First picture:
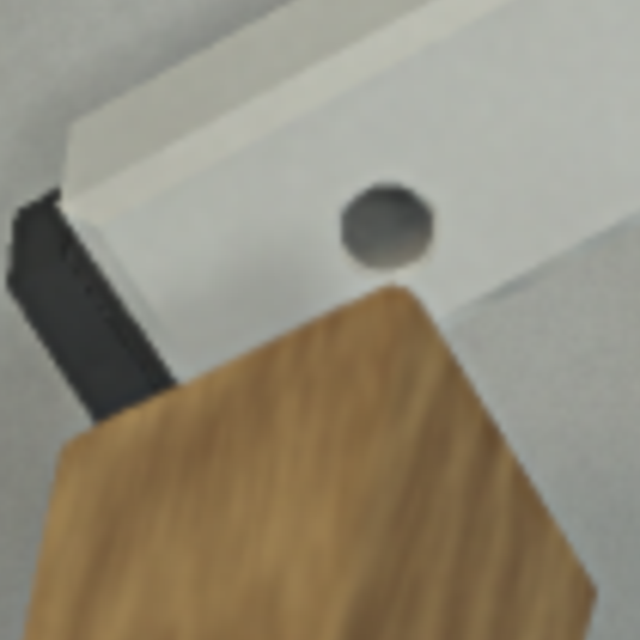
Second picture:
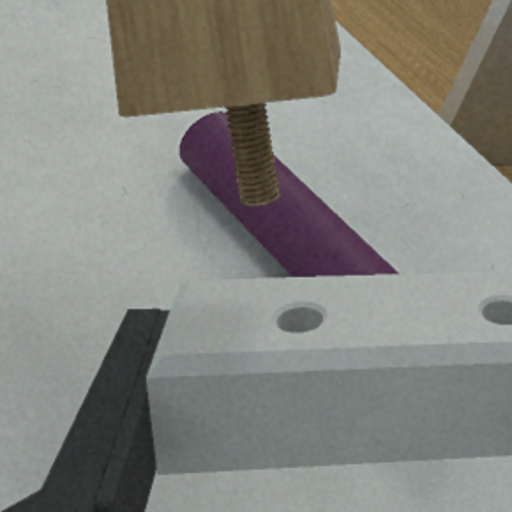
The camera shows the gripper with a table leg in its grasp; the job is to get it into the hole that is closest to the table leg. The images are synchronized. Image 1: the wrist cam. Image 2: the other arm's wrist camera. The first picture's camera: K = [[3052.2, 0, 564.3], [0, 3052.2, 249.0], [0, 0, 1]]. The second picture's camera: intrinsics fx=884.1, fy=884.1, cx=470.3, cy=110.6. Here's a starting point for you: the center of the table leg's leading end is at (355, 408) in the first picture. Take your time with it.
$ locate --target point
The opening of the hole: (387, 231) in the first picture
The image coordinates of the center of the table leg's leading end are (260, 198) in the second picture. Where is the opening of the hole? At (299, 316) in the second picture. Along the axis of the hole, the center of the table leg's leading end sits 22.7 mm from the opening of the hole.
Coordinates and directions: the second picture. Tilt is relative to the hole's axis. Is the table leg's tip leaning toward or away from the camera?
It's leaning toward the camera.

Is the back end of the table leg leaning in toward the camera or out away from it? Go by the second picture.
away

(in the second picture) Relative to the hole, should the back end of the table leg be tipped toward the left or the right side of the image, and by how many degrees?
Toward the right side, 6 degrees

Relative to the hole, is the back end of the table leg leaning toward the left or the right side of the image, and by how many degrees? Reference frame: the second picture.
Toward the left side, 6 degrees

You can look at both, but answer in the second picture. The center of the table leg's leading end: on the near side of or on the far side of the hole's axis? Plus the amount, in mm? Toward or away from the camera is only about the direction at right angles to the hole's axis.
Near side, 1.7 mm

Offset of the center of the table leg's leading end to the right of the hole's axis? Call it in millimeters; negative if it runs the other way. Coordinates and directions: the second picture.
-5.2

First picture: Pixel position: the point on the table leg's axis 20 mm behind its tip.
(326, 537)

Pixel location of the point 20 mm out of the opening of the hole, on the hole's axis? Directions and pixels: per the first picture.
(396, 337)

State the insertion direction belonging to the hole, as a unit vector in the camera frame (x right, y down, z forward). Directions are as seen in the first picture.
[-0.09, -0.40, 0.91]

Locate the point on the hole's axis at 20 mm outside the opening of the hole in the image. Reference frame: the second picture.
(295, 206)

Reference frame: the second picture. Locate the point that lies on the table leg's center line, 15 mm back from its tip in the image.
(245, 103)

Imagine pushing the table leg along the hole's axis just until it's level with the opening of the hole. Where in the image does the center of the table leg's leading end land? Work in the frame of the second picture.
(267, 325)

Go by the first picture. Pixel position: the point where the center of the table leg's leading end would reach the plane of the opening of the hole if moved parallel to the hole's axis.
(347, 282)

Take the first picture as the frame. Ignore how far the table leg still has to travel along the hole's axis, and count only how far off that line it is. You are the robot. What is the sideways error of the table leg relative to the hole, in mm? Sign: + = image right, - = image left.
-3.5 mm

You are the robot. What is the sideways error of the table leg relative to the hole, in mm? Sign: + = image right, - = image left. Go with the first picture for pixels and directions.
-3.5 mm

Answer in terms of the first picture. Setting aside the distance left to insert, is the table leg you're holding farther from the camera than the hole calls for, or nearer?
Farther
